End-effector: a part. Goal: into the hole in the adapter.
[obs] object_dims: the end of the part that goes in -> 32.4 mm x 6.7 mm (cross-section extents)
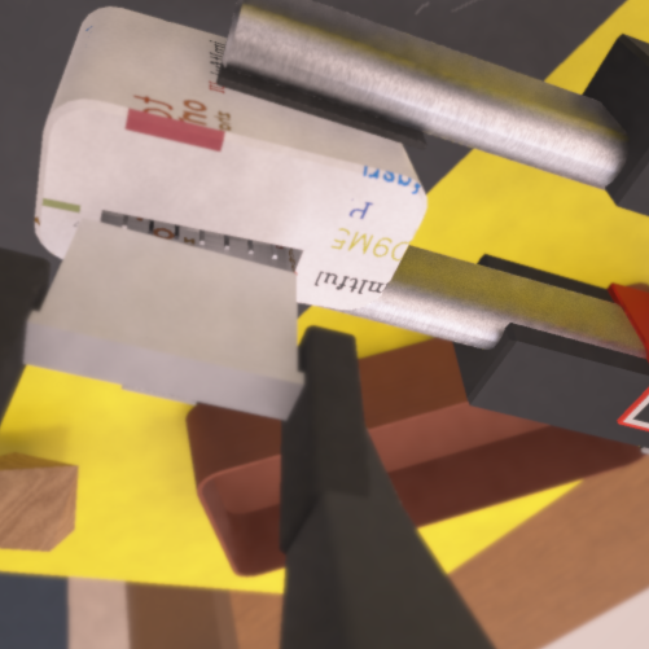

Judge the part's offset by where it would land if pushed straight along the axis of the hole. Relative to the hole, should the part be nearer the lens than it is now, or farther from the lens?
Farther
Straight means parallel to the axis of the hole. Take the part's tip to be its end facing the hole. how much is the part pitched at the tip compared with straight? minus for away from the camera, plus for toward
-2°
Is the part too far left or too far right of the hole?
left
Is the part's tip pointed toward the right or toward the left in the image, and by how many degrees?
Toward the right, 6°
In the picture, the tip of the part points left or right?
right
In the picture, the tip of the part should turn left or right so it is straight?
left
